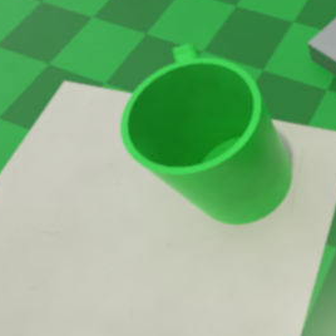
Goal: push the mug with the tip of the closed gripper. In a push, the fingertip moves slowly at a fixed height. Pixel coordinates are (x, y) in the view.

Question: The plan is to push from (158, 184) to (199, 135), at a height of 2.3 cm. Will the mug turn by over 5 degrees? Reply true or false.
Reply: true
